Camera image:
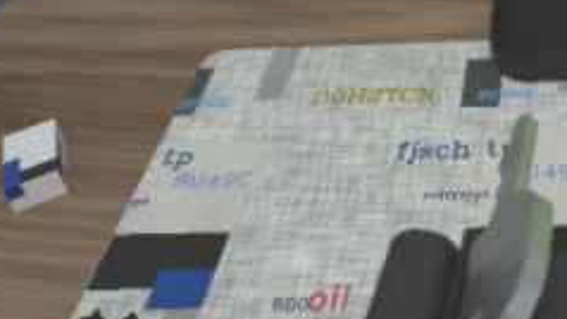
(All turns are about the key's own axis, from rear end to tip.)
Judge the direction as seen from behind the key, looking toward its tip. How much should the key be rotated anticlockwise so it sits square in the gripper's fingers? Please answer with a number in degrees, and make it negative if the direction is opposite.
29
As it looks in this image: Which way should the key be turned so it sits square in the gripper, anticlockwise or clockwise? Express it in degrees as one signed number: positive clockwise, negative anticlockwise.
-29
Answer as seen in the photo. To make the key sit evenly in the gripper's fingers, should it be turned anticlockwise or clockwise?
anticlockwise
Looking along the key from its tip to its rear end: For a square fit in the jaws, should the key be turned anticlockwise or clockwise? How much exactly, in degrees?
clockwise, 29 degrees
